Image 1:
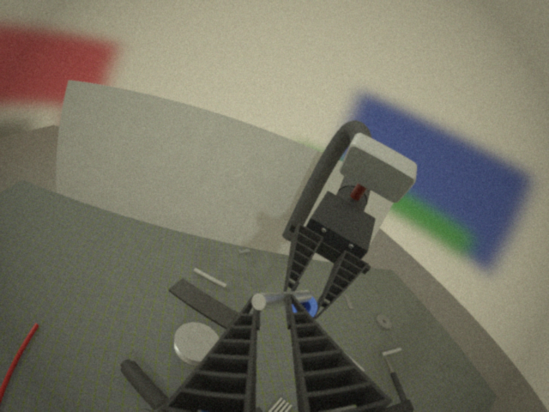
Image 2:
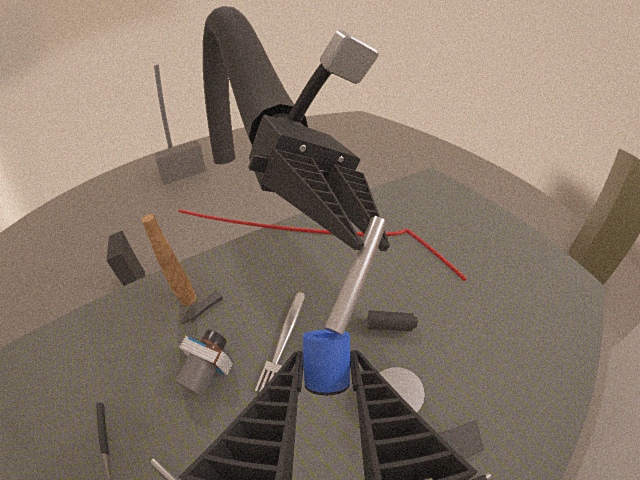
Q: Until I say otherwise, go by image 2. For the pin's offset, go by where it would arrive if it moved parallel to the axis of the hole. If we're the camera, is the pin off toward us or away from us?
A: toward us
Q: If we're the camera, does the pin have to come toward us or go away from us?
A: away from us
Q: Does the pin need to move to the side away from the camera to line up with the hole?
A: Yes
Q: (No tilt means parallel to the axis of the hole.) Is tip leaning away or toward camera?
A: toward
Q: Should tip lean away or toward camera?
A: away
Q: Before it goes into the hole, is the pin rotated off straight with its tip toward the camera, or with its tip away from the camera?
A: It's rotated with its tip toward the camera.
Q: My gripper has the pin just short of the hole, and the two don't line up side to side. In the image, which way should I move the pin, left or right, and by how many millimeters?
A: Left, 3 mm
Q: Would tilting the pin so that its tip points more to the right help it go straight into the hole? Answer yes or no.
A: yes
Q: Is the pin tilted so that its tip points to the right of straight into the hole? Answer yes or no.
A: no
